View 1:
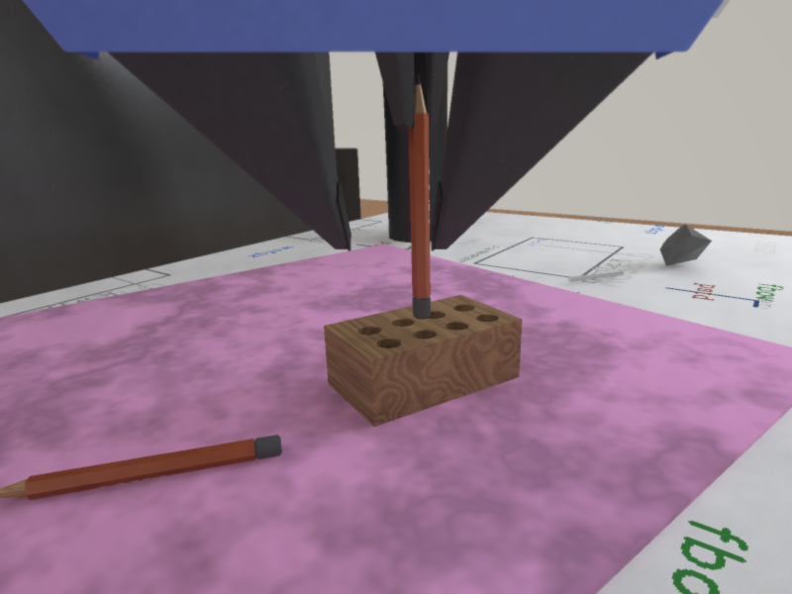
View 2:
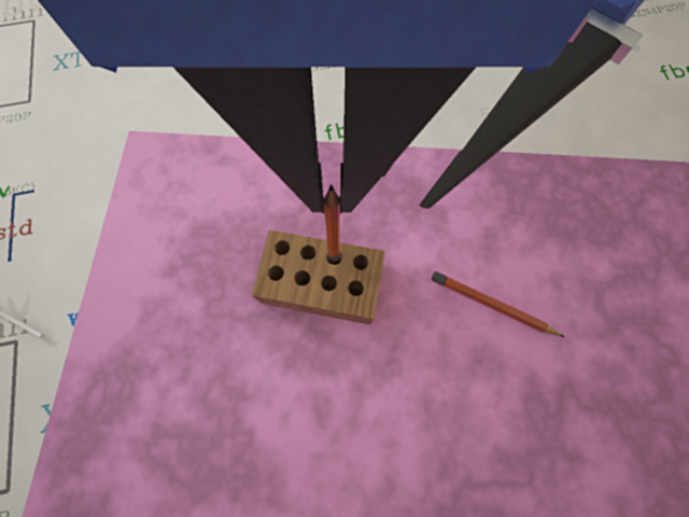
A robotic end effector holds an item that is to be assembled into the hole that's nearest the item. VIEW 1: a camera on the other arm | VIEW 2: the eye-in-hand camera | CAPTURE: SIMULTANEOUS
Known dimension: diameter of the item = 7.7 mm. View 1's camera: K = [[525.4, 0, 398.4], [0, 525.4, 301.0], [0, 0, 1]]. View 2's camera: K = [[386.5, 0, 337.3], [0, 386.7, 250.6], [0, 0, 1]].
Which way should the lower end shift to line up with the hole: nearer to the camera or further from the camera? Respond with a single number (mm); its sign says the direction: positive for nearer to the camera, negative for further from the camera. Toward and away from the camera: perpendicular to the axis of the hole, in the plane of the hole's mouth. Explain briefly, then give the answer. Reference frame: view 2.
View 2: lower end at (334, 255), hole at (334, 257)
View 1: lower end at (421, 317), hole at (424, 333)
Let g be the gap along the axis, d the offset away from view 2's camera, and s the offset to the right in view 2
s ≈ -0.1 mm
In view 2 it looks 1.0 mm out along the axis: 0.3 g + 0.96 d = 1.0
In view 1 it looks 7.2 mm out along the axis: 0.93 g - 0.25 d - 0.28 s = 7.2
Solving: g = 7.4 mm, d = -1.3 mm
=> -1.3
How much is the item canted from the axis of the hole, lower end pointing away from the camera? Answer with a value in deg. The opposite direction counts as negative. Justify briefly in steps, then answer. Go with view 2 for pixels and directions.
If it were straight, the item would be seen about 17° from end-on
It's seen about 17° from end-on
Its back end leans 17 - 17 = 0°
=> 0
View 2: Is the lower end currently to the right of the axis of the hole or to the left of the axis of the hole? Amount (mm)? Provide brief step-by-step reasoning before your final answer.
Lower end at (334, 255), hole at (334, 257)
Gap along the axis ≈ 7.4 mm
Pushed straight in, it lands at (334, 259)
Its miss has a component of 0.2 px to the left
Scale that way ≈ 1.54 px/mm
Offset = 0.2 / 1.54 = 0.1 mm
=> left, 0.1 mm
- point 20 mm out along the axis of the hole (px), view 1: (423, 289)
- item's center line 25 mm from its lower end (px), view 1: (420, 260)
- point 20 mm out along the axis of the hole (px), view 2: (333, 247)
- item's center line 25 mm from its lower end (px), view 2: (333, 243)
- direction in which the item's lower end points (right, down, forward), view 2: [0.00, 0.31, 0.95]
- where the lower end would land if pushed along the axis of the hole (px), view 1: (422, 333)
